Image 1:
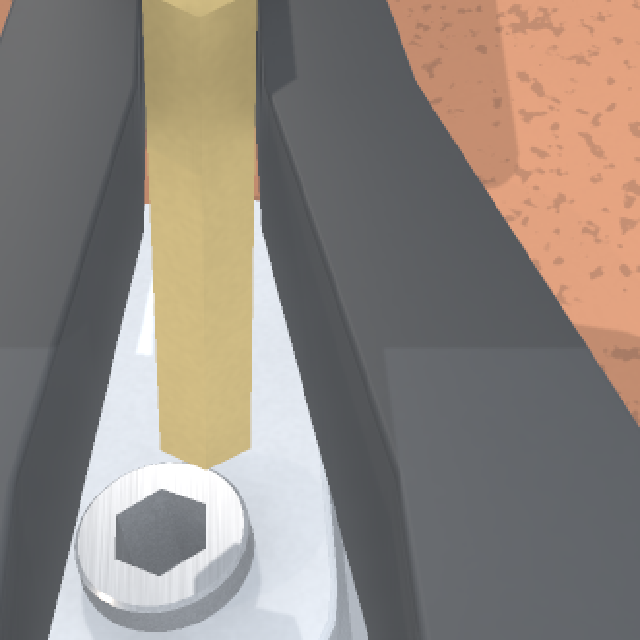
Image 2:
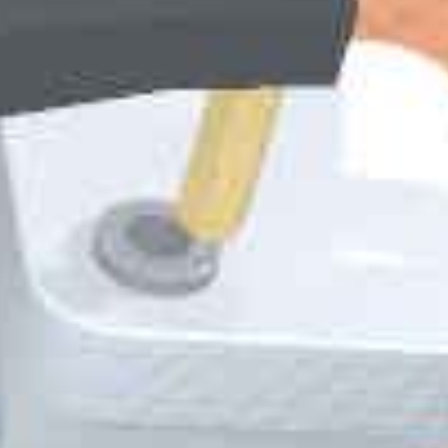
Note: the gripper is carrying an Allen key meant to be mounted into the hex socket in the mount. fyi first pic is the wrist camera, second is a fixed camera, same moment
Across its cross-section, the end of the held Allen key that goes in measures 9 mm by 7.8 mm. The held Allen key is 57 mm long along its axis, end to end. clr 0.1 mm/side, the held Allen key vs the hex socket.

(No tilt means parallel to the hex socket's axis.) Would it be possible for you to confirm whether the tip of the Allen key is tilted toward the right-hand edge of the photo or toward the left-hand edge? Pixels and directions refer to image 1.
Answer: It is tilted toward the left-hand edge.
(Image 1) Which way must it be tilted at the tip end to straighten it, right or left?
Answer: right
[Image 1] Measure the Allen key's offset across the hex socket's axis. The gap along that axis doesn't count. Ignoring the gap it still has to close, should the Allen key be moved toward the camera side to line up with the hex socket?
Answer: Yes
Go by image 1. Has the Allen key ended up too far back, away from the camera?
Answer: Yes
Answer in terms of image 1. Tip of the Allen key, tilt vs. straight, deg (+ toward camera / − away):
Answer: -3°
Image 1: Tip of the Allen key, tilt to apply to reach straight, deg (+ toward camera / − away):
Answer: 3°
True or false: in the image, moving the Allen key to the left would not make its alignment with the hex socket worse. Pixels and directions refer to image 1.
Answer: True
